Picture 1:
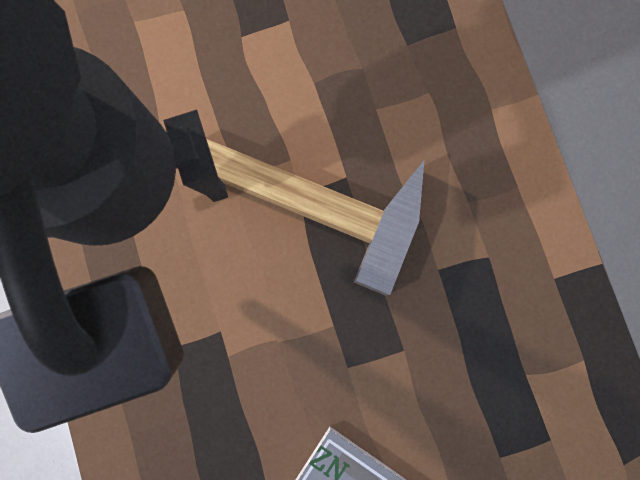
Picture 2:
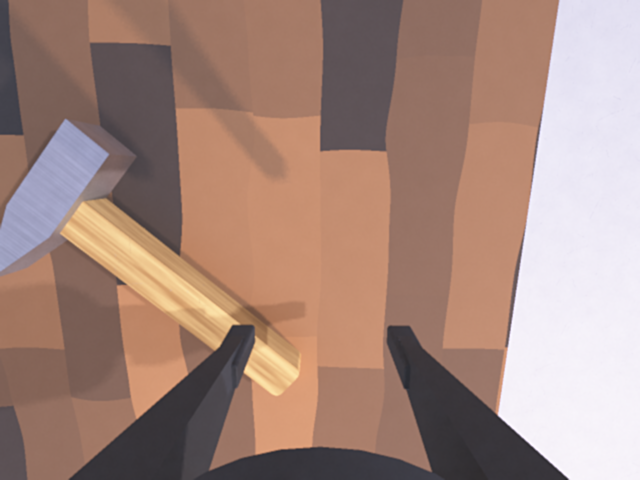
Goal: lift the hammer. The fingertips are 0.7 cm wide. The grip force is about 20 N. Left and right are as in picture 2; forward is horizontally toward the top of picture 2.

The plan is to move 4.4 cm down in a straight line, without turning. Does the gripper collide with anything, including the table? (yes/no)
no
